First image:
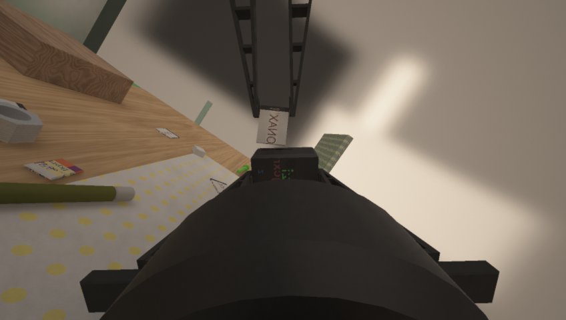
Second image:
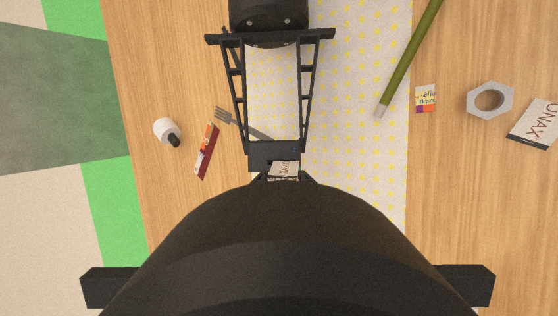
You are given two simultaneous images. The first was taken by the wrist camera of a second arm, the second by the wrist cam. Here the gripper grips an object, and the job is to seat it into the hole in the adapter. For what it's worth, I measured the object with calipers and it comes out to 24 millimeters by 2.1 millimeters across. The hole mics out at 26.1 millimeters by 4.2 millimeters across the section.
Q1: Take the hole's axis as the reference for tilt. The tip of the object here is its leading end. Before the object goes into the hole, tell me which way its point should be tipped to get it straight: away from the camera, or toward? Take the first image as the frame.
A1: Away
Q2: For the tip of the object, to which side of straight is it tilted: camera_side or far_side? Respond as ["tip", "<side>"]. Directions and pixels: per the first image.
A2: ["tip", "camera_side"]
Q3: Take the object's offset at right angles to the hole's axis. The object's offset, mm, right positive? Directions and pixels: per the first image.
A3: -5 mm
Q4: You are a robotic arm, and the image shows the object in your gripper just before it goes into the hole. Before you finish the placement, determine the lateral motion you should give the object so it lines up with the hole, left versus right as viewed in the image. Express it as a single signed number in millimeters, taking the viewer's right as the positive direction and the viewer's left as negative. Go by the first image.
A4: +5 mm
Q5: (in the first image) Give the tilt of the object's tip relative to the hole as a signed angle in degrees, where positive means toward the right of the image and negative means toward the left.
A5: -8.6°
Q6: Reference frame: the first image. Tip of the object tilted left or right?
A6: Left
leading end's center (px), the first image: [270, 144]
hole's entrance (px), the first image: [276, 149]
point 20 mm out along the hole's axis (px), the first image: [275, 125]
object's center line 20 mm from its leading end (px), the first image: [273, 120]
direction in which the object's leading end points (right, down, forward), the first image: [-0.11, 0.99, -0.11]
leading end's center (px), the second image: [286, 162]
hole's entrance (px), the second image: [281, 162]
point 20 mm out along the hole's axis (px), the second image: [281, 163]
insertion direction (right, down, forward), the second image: [0.02, -0.05, 1.00]
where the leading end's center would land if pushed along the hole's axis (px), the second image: [286, 161]
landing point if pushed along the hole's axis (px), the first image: [271, 149]
